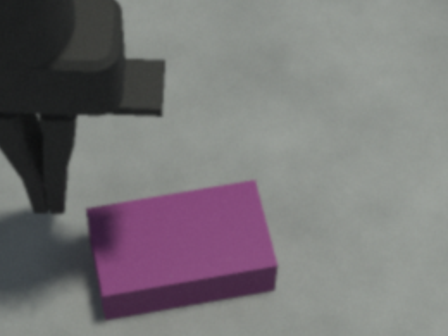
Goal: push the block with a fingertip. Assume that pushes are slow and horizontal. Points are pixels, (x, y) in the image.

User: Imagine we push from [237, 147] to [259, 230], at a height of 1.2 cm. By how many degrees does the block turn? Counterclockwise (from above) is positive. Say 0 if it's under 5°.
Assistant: -31
